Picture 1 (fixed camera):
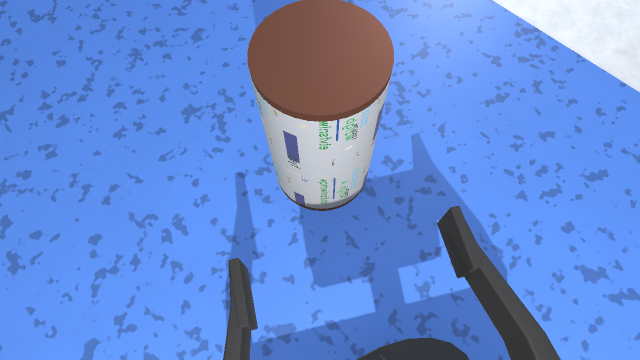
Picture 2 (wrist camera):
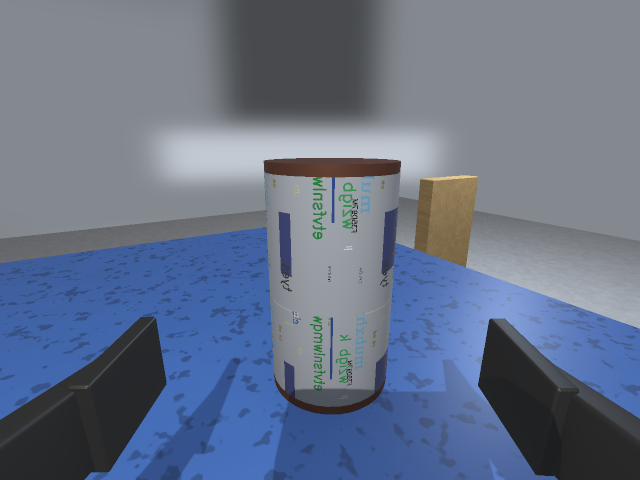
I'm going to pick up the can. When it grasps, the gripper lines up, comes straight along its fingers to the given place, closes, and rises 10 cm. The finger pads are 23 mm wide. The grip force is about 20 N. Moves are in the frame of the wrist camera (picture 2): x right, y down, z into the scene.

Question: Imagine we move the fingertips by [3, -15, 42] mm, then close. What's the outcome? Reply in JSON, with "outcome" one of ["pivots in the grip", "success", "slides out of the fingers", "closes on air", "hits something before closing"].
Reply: {"outcome": "slides out of the fingers"}
